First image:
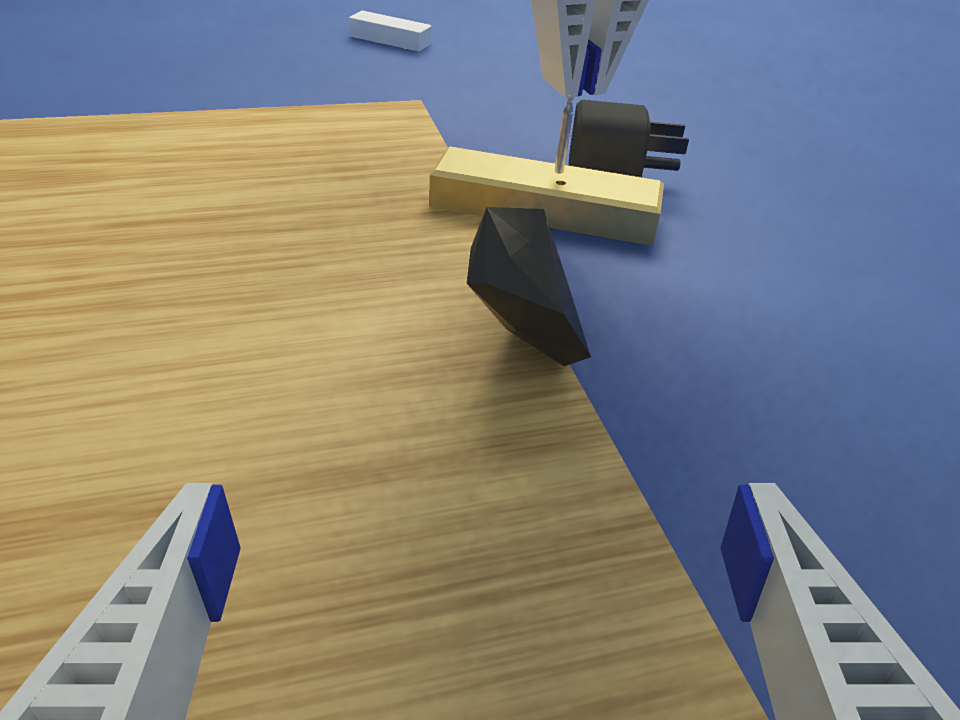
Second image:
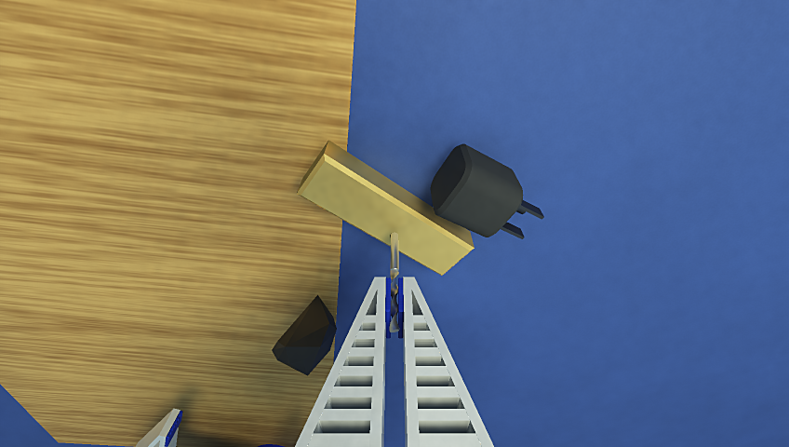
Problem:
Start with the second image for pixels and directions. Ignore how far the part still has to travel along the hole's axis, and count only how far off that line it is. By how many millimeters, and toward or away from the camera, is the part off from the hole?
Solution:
2.9 mm toward the camera.
